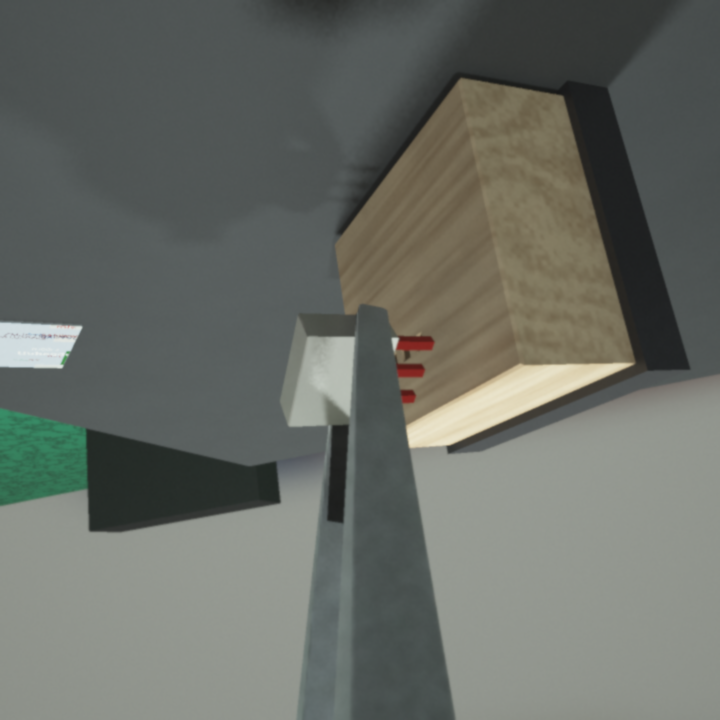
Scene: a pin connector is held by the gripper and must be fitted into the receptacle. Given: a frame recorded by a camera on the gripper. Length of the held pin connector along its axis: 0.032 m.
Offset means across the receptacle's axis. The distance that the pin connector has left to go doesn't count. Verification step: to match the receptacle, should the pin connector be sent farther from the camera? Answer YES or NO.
YES
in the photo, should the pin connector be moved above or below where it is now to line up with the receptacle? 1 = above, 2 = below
1
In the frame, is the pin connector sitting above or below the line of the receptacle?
Below
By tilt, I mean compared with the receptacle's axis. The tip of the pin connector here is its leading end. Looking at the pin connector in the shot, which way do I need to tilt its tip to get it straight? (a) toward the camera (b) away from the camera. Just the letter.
b
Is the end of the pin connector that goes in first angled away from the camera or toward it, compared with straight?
toward
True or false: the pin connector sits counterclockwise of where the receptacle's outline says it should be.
True.
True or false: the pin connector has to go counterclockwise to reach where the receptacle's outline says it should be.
False.
